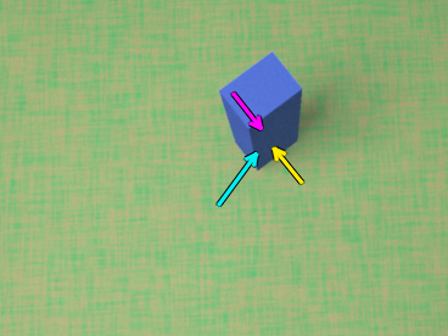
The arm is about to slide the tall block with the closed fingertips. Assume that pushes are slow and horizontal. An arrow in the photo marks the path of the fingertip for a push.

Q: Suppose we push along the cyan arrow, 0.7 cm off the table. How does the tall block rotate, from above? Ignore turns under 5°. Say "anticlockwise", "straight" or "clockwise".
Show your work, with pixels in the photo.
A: The push goes from (219, 204) to (256, 154).
In the photo, it goes mostly up.
The center of mass is at (263, 119). Projected to the push's height, it's at (266, 139).
The push's line passes through the center of mass.
Pushing up, through the center of mass, slides it with almost no turn.
Answer: straight
